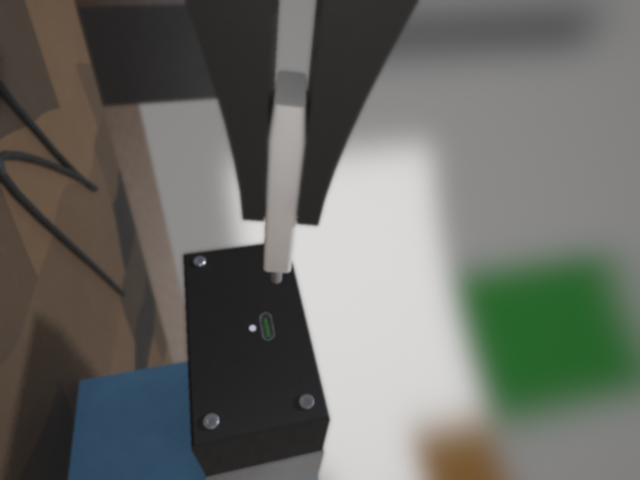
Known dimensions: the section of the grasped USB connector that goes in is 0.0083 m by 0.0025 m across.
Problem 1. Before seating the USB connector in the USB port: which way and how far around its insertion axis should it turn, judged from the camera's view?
counterclockwise 13°
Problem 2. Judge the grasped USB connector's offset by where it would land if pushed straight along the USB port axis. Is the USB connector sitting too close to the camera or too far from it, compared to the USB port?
Too close
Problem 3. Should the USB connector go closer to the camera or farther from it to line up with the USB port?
Farther
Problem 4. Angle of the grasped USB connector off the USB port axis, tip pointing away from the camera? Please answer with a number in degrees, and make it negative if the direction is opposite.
-1
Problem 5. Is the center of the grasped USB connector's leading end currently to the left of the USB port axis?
no
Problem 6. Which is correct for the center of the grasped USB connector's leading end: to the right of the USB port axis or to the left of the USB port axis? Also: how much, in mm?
3.2 mm right
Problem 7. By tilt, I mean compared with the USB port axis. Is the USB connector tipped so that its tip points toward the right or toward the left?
Its tip points toward the left.
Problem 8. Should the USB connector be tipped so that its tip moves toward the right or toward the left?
Its tip should move toward the right.
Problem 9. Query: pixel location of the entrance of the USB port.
(266, 326)
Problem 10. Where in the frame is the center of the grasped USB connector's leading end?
(277, 269)
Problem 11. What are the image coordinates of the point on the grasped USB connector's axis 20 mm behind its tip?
(281, 209)
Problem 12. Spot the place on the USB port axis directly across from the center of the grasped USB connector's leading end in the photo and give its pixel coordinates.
(263, 250)
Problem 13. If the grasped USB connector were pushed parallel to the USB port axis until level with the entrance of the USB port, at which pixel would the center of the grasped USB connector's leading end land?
(278, 342)
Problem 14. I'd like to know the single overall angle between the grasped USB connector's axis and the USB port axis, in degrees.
3
